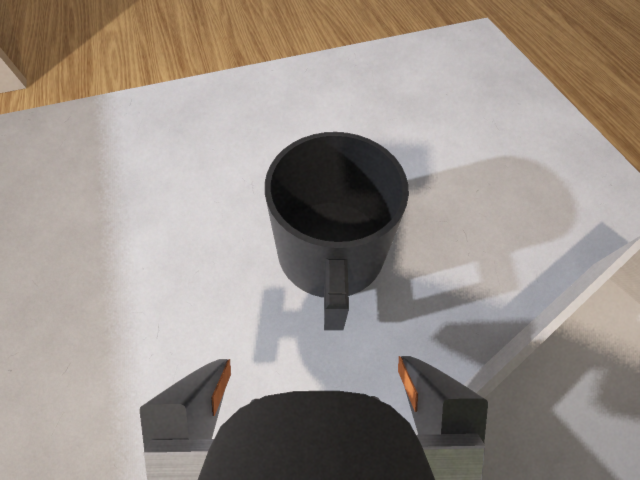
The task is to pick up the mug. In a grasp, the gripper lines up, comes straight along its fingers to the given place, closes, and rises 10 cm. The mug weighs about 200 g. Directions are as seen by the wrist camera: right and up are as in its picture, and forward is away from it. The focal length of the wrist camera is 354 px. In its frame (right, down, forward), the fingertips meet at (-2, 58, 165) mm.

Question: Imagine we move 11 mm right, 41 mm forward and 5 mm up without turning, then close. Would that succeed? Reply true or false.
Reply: false

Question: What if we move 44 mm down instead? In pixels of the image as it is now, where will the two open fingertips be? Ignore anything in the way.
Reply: (230, 461) and (398, 458)

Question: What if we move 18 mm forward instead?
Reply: (239, 353) and (390, 351)

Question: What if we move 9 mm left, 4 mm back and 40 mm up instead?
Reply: (209, 280) and (381, 278)

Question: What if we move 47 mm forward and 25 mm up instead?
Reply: (250, 296) and (380, 295)

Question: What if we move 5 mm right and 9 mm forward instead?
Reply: (245, 360) and (404, 357)

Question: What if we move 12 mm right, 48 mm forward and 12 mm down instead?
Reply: (271, 358) and (400, 356)

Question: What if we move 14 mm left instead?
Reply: (200, 366) and (367, 363)

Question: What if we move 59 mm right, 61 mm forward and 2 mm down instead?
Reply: (348, 336) and (469, 334)
